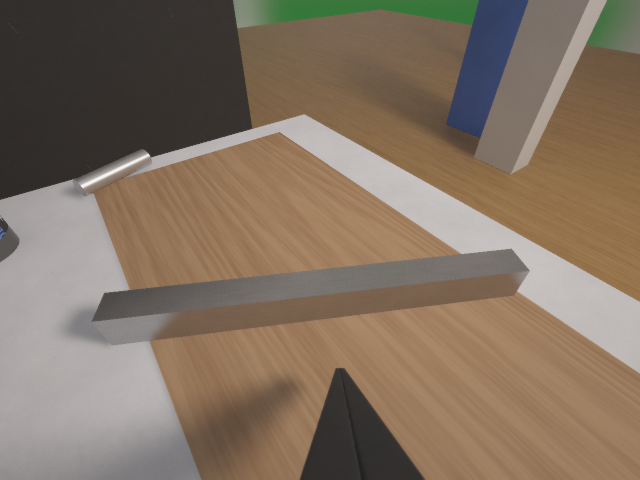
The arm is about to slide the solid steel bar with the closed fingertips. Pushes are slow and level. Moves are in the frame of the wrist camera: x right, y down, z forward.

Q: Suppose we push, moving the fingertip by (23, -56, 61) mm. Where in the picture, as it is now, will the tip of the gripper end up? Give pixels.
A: (367, 259)

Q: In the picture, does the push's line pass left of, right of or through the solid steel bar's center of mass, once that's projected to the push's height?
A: Right of it

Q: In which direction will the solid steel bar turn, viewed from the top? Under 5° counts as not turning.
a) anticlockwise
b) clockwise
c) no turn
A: a
